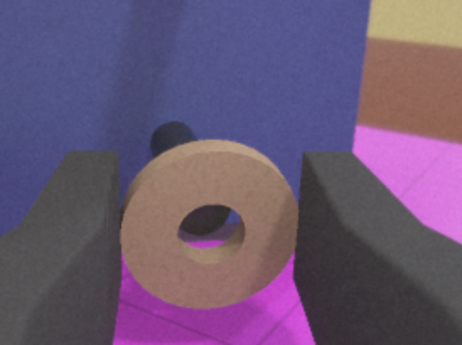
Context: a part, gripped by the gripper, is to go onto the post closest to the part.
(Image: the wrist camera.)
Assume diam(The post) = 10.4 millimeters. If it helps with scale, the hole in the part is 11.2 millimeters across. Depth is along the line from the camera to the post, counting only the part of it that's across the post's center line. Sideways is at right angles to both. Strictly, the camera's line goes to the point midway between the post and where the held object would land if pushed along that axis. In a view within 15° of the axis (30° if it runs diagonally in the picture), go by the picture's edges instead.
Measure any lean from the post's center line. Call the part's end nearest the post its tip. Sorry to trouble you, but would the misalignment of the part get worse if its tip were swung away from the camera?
No

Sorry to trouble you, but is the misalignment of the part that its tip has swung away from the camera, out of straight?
No

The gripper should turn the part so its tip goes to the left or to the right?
So the tip goes to the left.

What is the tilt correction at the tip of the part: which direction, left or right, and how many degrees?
Left, 3°

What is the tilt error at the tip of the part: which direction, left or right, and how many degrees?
Right, 3°
